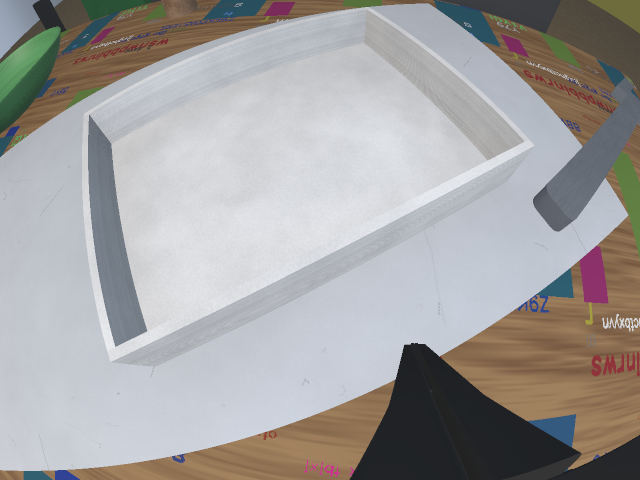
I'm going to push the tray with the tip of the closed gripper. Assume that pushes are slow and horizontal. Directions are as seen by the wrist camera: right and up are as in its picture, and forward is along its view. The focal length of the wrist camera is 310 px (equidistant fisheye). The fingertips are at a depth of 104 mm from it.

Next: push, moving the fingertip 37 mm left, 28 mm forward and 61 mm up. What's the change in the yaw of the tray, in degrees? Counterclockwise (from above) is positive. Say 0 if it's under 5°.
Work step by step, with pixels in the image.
The push goes from (412, 350) to (310, 190).
In the image, it goes mostly up.
The center of mass is at (282, 138).
The push's line passes through the center of mass.
Pushing up, through the center of mass, slides it with almost no turn.
Answer: 0

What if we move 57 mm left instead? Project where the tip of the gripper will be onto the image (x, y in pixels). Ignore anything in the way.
(255, 352)

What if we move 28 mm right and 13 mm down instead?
(475, 374)

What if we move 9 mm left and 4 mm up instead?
(390, 340)
